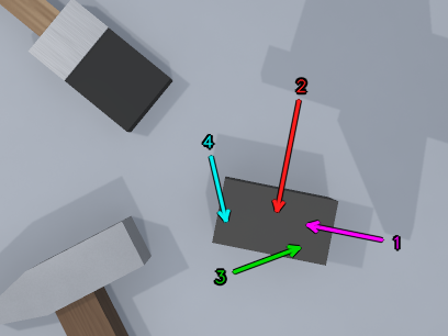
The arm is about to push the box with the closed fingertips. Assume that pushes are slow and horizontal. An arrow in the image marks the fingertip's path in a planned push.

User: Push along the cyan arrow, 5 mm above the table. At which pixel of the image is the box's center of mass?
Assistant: [273, 218]

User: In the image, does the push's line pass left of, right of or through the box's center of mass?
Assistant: Left of it

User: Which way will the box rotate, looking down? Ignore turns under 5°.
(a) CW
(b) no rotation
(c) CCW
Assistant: c
